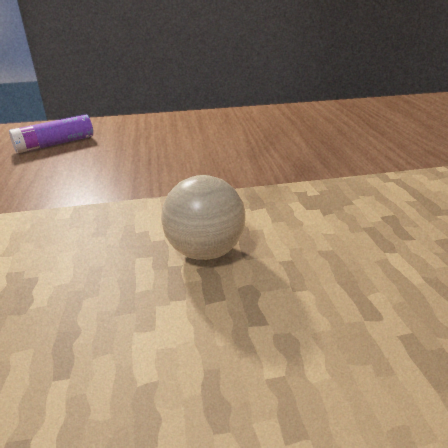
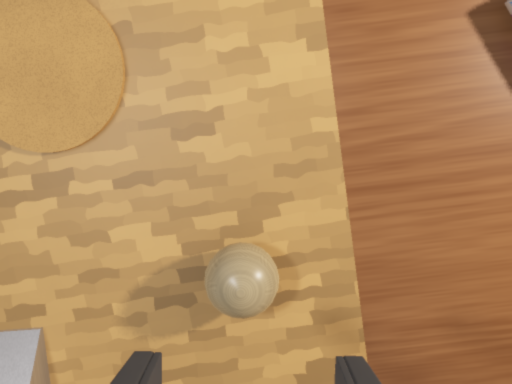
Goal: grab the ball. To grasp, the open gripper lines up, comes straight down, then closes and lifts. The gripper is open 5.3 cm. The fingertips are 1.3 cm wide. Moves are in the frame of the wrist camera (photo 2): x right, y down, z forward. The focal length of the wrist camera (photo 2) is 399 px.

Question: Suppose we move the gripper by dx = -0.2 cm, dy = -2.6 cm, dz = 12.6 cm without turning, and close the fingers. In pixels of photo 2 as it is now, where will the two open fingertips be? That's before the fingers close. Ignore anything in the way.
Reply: (206, 238) and (291, 240)

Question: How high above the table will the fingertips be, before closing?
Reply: 1.4 cm

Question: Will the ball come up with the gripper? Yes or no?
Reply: No

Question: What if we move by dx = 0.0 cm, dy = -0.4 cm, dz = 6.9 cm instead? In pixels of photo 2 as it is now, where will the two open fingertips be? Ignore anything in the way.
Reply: (196, 297) and (306, 300)

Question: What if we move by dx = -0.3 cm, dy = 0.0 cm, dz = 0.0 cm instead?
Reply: (151, 372) and (324, 376)

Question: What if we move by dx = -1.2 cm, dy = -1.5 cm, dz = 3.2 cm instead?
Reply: (149, 296) and (286, 299)

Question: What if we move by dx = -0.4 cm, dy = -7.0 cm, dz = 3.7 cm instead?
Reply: (173, 154) and (305, 157)

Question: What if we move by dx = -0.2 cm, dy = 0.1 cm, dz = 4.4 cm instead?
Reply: (183, 328) and (310, 330)

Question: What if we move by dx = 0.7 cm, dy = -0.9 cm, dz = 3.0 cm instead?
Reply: (200, 311) and (338, 314)

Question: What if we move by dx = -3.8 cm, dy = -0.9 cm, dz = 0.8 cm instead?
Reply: (50, 332) and (212, 336)
